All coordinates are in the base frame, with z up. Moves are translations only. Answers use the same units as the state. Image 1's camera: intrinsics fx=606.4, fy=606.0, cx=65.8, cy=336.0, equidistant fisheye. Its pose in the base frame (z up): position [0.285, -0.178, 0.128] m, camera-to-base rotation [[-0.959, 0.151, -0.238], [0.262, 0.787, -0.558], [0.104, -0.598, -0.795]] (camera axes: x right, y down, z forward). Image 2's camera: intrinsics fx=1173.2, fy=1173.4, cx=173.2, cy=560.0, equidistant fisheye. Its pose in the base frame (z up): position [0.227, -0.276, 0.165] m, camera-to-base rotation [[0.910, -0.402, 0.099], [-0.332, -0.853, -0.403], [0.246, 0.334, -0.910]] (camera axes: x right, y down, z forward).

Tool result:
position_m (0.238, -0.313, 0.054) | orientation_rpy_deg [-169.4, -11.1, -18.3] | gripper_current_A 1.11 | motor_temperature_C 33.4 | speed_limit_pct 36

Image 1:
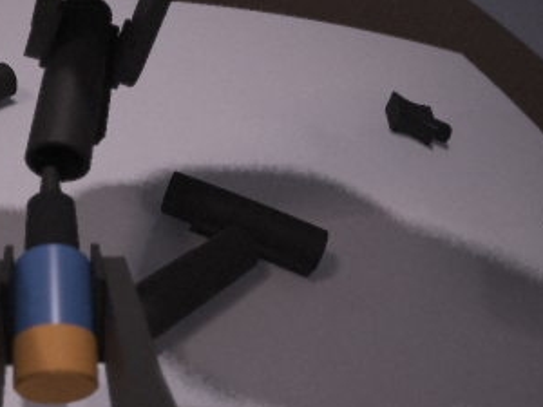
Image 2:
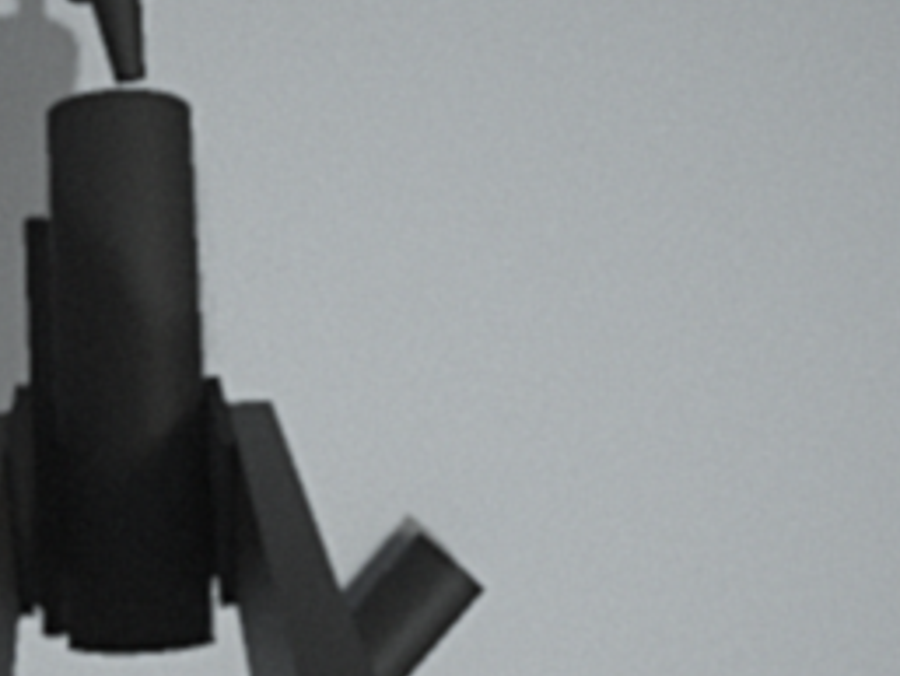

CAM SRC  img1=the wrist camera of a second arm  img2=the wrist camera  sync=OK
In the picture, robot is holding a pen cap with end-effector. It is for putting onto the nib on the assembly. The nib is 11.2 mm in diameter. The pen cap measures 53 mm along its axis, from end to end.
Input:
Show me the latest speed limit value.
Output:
36%

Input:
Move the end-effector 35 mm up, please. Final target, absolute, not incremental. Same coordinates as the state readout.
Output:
(0.238, -0.313, 0.089)
